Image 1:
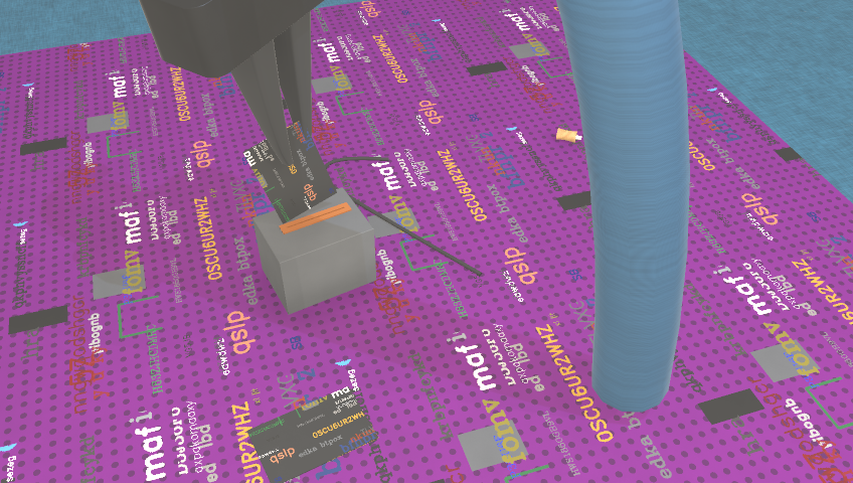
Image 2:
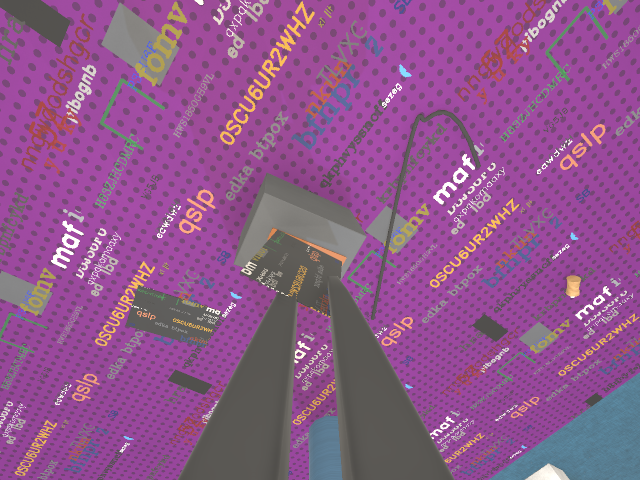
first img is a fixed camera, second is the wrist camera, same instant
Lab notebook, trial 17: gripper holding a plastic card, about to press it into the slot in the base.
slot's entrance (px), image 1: (315, 217)
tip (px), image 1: (310, 208)
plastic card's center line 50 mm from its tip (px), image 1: (289, 167)
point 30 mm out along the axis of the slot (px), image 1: (312, 190)
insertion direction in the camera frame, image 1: [0.00, 0.72, 0.70]
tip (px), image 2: (309, 245)
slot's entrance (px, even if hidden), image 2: (308, 249)
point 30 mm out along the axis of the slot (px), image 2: (311, 268)
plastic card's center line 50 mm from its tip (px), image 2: (299, 270)
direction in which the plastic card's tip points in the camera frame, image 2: [0.12, -0.29, 0.95]
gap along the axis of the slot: 7.0 mm
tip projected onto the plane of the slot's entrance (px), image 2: (308, 242)
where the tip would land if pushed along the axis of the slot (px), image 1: (310, 214)
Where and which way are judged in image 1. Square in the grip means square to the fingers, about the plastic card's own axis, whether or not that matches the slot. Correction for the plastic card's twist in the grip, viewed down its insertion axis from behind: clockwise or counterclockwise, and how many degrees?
Counterclockwise 26.5°
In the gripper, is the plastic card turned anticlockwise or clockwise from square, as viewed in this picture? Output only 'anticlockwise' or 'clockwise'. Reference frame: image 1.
clockwise
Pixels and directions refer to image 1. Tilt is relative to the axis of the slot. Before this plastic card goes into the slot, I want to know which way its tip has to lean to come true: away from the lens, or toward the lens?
Toward the lens
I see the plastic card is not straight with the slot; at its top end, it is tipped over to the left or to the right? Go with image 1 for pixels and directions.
It is tipped to the left.
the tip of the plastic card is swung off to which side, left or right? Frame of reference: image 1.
right
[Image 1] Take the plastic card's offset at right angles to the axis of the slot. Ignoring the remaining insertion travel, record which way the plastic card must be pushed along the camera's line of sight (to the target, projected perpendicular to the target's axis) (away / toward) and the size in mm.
Toward, 4.8 mm
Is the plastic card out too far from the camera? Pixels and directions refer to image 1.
Yes
